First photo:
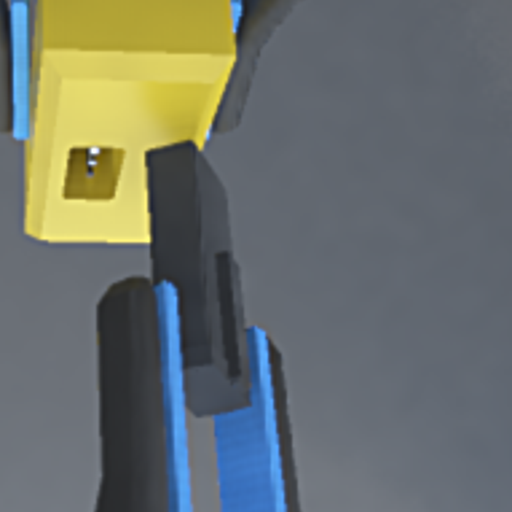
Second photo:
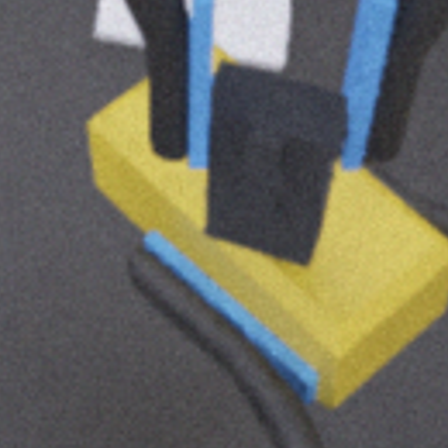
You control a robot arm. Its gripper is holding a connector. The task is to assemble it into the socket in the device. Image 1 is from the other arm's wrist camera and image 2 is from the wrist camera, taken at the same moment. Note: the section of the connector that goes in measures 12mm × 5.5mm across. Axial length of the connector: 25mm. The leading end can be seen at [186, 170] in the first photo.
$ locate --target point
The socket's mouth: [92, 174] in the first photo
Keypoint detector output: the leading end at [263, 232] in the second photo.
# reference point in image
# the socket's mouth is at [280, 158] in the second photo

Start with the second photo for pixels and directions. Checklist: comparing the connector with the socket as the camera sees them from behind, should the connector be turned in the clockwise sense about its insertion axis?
Yes

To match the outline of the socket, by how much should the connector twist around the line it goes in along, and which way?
Clockwise, 28°.

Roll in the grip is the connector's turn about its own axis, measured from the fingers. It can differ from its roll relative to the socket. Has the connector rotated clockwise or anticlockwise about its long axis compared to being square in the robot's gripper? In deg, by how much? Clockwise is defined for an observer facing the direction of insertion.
clockwise, 19°

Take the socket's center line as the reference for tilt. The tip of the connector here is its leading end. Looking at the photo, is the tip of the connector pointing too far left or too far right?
It's pointing too far left.

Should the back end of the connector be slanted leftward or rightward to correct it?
It should be slanted leftward.

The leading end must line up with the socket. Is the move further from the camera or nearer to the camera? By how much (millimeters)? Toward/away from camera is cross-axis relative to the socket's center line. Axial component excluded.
further, 12 mm

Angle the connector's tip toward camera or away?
toward

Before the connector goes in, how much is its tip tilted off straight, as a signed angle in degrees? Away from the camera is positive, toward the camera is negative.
+2°
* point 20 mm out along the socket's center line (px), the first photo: [97, 342]
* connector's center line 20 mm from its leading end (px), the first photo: [200, 344]
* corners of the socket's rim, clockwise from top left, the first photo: [69, 146], [126, 147], [113, 200], [61, 199]
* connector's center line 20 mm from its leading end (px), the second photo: [275, 132]
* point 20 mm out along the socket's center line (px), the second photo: [286, 49]
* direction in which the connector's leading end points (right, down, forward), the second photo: [0.00, 0.50, 0.87]
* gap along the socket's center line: 3 mm
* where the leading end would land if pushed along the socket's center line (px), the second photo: [262, 245]
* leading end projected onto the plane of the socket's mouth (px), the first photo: [184, 146]

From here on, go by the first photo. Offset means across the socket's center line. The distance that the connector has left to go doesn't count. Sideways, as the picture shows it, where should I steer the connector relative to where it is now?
Further left

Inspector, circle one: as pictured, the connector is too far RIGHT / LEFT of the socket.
Right

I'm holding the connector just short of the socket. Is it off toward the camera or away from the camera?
It's off toward the camera.
